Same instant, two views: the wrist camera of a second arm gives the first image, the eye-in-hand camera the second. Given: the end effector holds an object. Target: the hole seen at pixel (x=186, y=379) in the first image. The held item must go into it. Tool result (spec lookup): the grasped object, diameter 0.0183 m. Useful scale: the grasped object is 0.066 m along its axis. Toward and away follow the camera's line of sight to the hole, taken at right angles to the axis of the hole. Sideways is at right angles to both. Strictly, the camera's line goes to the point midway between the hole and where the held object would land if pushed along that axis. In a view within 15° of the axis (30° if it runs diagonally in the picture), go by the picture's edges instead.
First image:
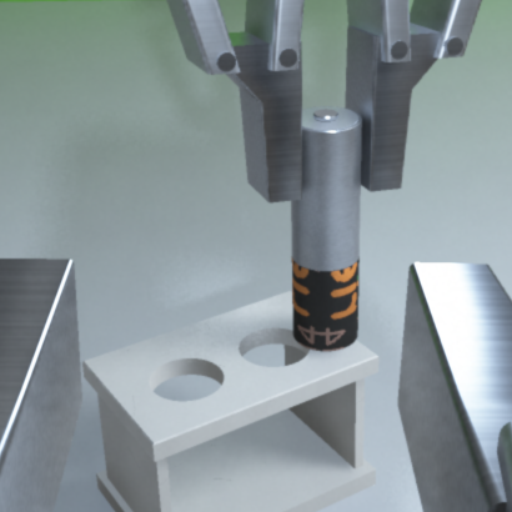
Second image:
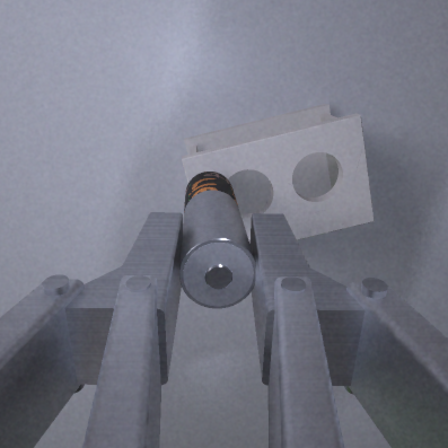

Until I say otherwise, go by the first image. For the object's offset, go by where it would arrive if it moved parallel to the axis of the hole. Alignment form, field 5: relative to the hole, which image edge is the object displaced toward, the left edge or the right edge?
Right edge

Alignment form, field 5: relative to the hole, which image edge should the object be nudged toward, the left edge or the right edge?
Left edge

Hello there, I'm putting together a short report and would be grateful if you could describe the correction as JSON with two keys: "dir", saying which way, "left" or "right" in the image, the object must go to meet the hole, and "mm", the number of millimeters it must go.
{"dir": "left", "mm": 38}

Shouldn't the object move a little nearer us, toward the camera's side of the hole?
Yes

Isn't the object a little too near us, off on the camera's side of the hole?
No
